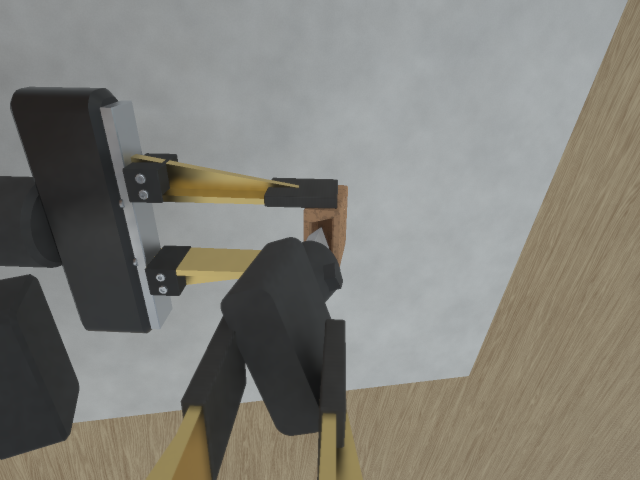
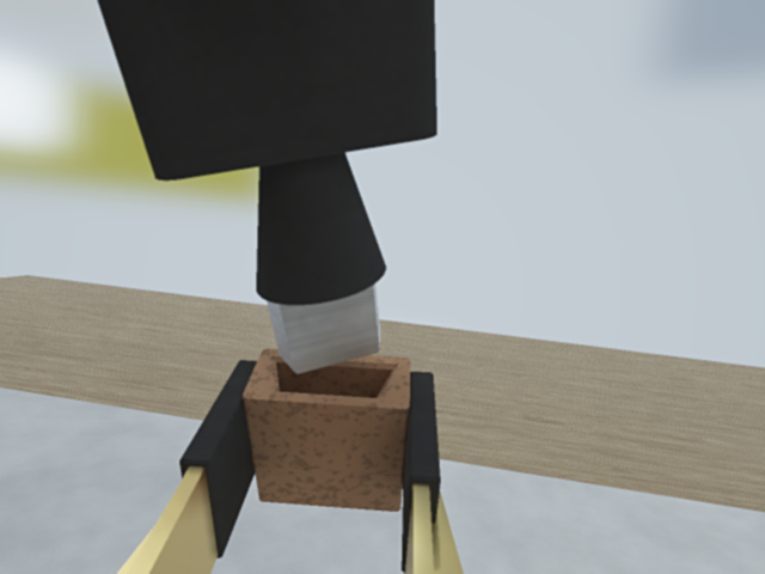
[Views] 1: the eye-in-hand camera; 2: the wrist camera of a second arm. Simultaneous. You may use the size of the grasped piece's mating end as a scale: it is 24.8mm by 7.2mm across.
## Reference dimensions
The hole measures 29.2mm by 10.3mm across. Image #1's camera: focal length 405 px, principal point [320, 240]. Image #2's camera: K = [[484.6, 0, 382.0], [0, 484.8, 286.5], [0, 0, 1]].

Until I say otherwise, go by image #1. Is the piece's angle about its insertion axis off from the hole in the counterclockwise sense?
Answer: Yes.
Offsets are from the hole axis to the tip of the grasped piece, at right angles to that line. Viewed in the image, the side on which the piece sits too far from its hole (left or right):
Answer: Right
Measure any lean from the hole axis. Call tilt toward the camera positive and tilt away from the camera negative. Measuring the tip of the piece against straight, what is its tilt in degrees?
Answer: -6°
